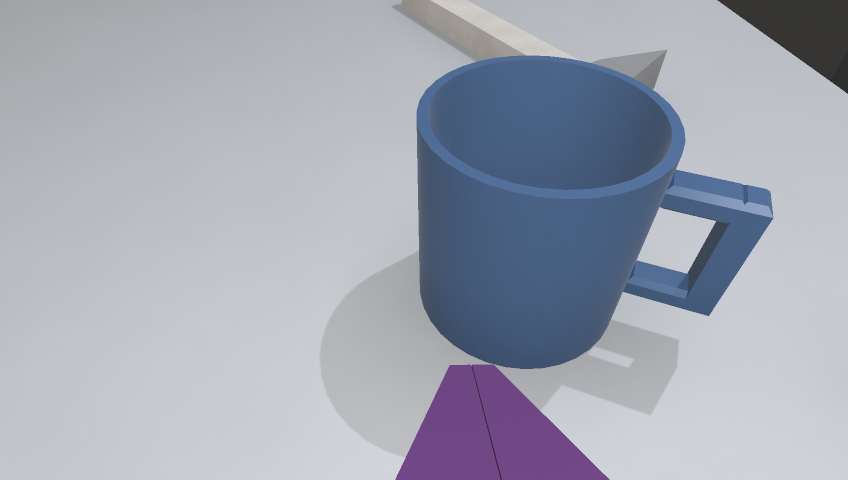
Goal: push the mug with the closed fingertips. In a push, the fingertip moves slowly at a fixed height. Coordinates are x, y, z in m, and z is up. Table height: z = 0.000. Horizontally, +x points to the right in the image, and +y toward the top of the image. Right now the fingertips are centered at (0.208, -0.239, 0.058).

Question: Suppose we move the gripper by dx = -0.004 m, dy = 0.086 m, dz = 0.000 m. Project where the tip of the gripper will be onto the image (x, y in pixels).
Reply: (441, 158)

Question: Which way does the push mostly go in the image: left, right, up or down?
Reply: up

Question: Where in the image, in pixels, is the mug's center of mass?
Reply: (541, 229)

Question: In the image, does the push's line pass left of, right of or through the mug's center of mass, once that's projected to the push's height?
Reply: Left of it

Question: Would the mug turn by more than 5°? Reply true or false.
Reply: true
